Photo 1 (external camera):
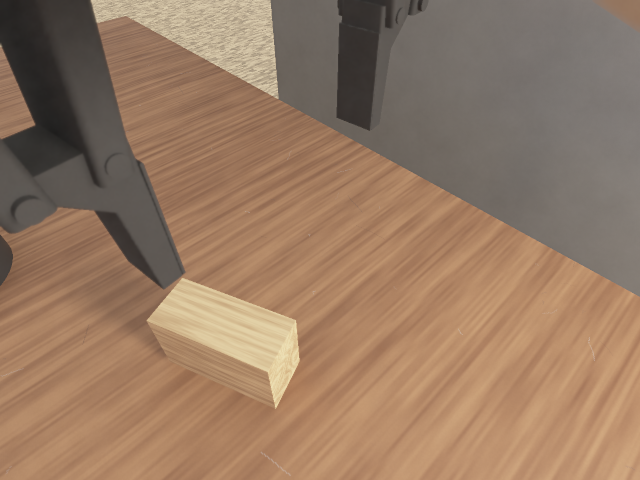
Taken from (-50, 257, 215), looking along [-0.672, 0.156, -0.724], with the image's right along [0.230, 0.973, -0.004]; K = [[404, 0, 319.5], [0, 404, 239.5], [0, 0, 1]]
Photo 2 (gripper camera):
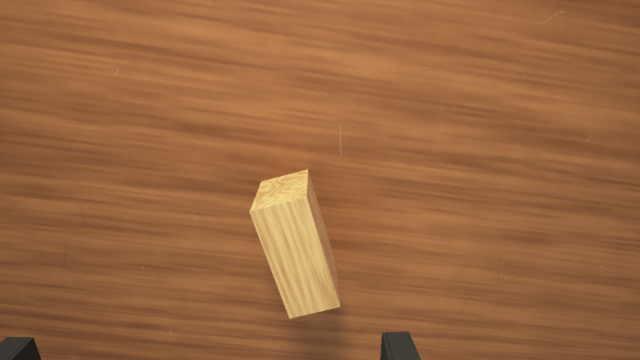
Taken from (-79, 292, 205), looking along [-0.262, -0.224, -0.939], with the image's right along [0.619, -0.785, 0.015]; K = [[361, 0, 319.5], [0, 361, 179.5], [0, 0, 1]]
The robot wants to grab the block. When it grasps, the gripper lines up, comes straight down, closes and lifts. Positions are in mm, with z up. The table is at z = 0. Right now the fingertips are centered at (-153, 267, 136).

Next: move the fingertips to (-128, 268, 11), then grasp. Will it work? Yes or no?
No

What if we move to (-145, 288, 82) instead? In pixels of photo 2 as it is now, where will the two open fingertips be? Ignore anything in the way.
(99, 205) and (327, 203)

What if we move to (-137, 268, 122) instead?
(96, 283) and (404, 280)

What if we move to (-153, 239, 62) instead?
(215, 258) and (398, 256)
